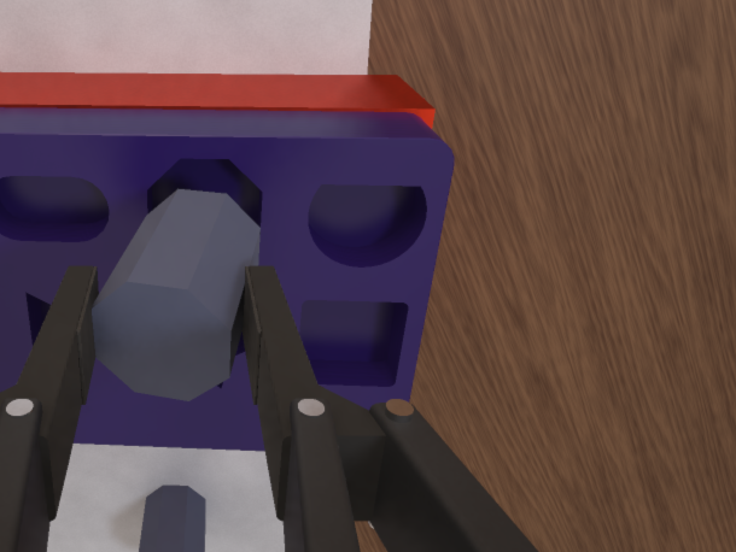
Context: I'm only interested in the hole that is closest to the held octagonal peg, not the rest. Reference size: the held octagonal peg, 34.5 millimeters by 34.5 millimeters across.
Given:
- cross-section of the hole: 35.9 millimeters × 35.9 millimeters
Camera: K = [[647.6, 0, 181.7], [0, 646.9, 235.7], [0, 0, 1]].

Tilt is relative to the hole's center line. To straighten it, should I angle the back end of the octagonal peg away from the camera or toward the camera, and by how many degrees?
Toward the camera, 6 degrees
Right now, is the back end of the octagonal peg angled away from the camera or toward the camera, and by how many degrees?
Away from the camera, 6 degrees
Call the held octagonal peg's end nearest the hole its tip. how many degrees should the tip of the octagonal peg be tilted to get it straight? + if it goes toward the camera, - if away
-6°
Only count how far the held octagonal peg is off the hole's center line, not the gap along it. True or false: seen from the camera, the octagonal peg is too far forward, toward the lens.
False
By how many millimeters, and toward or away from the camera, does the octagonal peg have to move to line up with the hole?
4.2 mm toward the camera.
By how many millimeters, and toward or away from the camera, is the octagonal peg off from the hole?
4.2 mm away from the camera.
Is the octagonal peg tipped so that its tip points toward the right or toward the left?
Its tip points toward the right.
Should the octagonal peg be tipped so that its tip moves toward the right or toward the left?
Its tip should move toward the left.
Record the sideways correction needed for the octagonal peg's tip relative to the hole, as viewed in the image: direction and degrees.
Left, 10°
